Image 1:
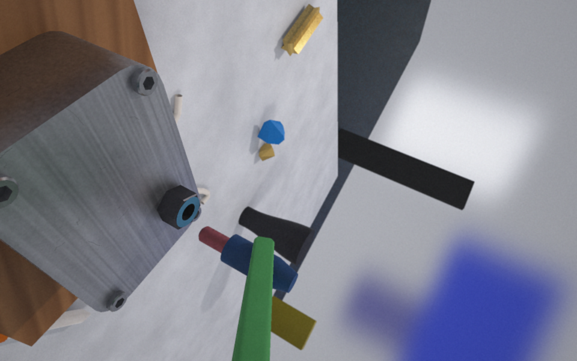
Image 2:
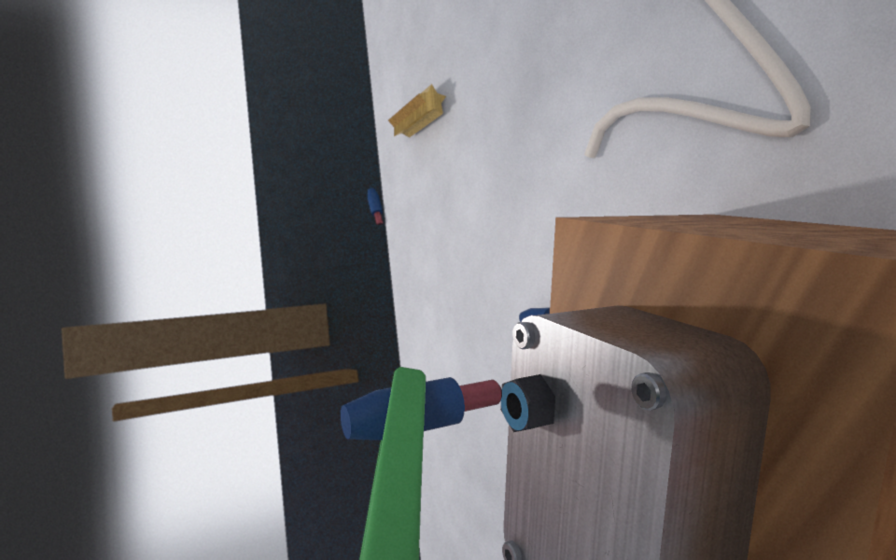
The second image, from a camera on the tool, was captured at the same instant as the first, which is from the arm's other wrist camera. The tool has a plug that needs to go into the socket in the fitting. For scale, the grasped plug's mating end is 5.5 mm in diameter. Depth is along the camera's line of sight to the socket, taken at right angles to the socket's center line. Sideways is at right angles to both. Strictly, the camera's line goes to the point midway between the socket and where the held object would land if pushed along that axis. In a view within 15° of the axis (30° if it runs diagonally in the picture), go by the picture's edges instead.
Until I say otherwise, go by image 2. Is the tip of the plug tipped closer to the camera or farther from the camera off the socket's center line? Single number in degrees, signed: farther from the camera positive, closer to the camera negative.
0
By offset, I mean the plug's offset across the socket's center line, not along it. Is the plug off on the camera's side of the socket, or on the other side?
the camera's side
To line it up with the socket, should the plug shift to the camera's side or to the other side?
the other side
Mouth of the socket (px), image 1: (188, 212)
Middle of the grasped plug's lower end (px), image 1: (202, 232)
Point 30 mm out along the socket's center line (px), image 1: (266, 255)
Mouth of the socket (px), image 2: (513, 406)
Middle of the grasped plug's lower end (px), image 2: (497, 391)
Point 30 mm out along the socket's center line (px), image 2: (391, 432)
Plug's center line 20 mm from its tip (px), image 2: (413, 408)
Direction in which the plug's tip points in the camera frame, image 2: [0.88, -0.08, 0.47]
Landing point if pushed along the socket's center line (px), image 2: (519, 387)
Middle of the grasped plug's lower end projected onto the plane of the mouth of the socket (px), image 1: (188, 224)
